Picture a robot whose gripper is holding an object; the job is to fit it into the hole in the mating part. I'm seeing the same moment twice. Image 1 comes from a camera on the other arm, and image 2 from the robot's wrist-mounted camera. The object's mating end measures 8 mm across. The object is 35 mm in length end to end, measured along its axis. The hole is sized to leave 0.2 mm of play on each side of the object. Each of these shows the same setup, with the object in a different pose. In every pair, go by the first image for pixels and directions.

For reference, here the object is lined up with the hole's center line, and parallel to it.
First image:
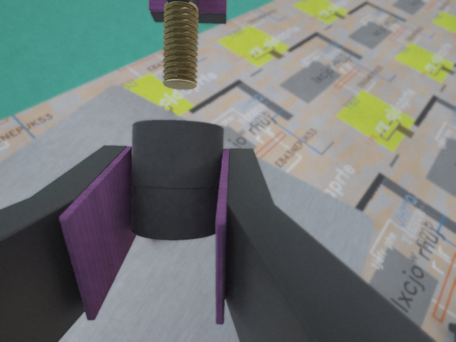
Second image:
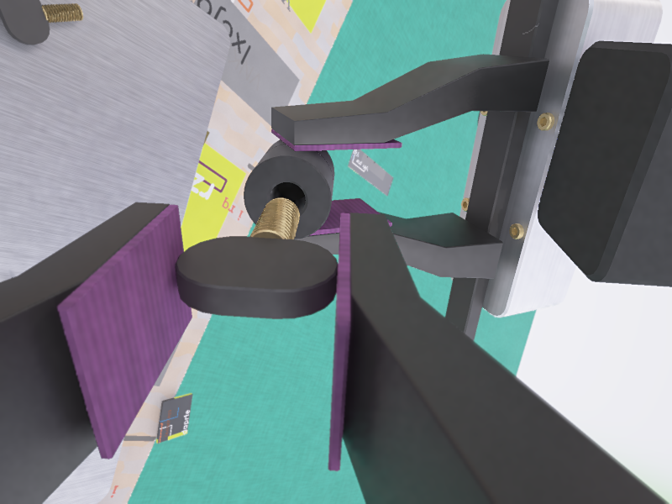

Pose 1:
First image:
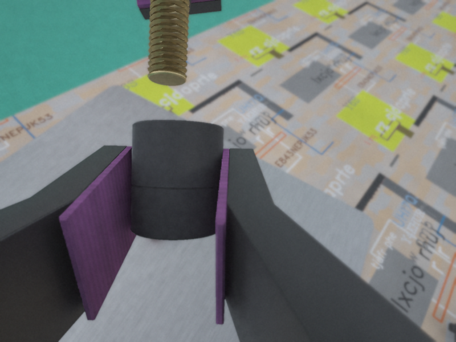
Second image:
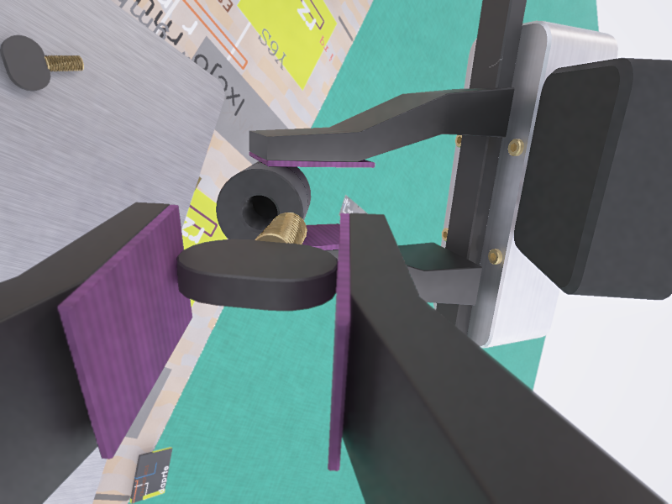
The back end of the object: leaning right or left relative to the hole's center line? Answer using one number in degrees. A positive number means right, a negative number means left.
1
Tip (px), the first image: [167, 80]
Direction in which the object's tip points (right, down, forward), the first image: [-0.03, 1.00, -0.03]
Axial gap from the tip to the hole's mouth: 8.2 mm

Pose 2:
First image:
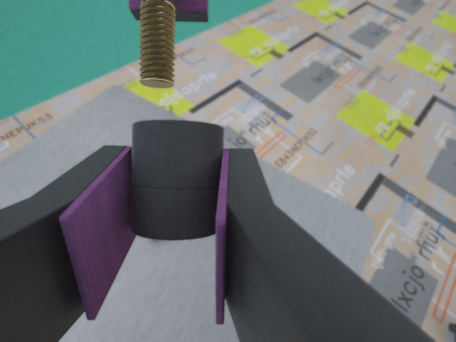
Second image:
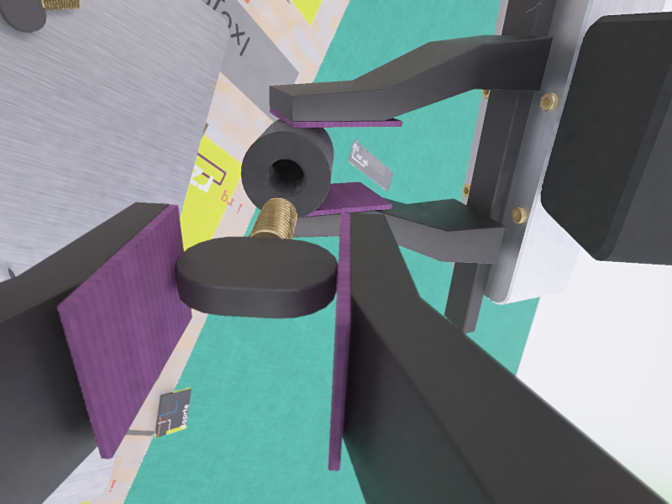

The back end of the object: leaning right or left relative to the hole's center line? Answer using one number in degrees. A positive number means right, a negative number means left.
0
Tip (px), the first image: [157, 84]
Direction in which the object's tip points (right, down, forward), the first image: [-0.03, 1.00, 0.05]
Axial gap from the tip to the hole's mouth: 9.4 mm

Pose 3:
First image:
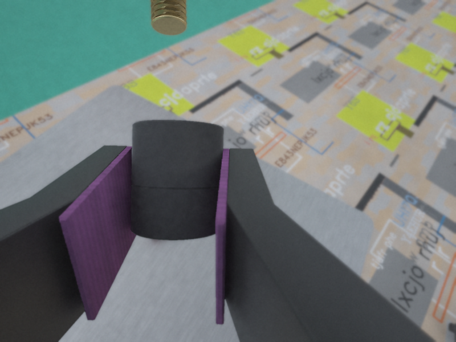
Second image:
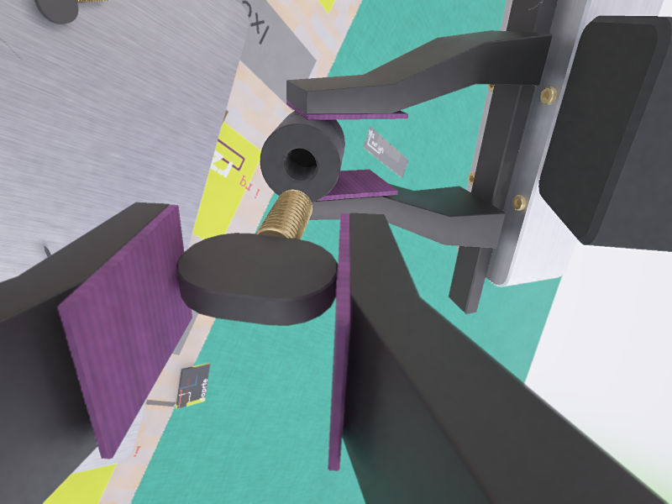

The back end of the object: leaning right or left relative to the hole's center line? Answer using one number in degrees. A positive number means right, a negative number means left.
-3
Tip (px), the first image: [169, 27]
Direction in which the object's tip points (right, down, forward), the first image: [0.04, 1.00, -0.04]
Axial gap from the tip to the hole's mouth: 21.6 mm

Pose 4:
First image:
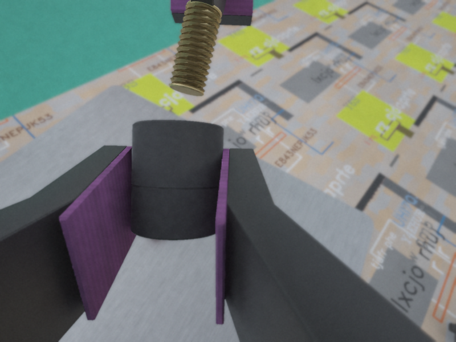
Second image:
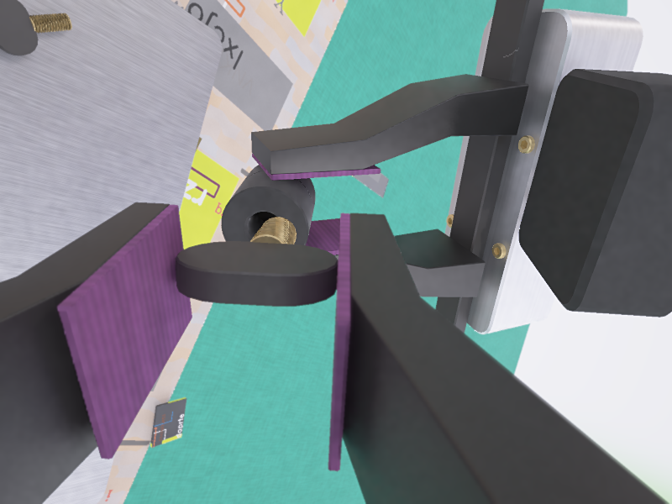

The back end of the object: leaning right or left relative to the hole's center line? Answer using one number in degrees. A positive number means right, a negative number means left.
11
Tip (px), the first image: [186, 91]
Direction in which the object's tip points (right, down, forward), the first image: [-0.23, 0.97, 0.05]
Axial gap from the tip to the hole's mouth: 7.0 mm
